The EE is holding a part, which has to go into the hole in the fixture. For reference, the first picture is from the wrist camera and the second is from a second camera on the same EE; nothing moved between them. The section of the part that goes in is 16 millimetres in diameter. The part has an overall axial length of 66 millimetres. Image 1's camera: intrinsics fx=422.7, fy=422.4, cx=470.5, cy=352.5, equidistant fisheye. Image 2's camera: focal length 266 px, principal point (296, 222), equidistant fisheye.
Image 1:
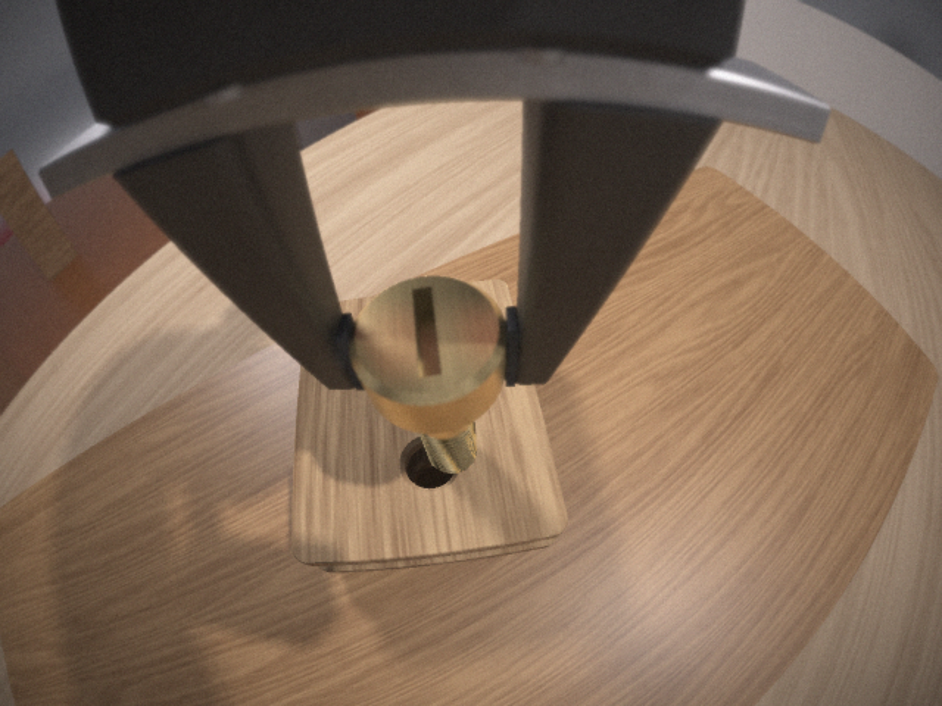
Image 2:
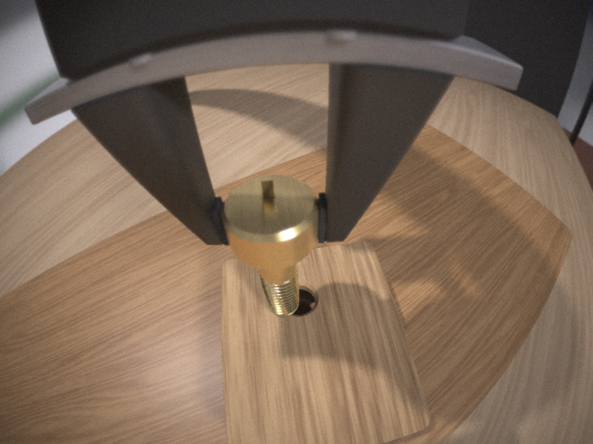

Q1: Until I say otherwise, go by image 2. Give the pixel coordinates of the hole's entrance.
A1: (298, 298)
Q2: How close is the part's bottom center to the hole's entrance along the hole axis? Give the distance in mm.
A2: 2 mm
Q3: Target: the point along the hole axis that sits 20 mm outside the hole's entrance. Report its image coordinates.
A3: (297, 278)
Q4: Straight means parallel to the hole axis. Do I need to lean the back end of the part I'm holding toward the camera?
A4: Yes.
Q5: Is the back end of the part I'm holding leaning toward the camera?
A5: No.
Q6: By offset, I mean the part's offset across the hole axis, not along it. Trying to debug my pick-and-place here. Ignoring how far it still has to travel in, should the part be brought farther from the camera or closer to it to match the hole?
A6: Farther
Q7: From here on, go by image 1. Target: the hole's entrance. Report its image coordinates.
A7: (429, 462)
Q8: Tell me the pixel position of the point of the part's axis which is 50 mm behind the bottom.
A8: (434, 371)
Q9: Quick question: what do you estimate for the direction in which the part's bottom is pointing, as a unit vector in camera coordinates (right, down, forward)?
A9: [0.04, 0.55, 0.83]
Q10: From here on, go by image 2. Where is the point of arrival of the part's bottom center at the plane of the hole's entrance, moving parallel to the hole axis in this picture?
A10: (283, 304)
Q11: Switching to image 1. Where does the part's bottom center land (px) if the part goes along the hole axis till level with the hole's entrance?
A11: (453, 453)
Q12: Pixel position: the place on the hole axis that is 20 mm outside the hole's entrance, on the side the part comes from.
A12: (421, 437)
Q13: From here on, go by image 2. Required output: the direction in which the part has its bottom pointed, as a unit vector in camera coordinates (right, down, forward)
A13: [0.03, 0.70, 0.71]
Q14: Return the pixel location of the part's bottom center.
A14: (283, 302)
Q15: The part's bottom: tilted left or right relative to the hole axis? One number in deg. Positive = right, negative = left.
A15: -1
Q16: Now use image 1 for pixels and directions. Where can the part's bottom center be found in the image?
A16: (452, 451)
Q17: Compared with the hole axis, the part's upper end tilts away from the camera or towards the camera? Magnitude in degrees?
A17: Towards, 2°
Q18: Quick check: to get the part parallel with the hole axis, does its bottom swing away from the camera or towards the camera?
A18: Towards
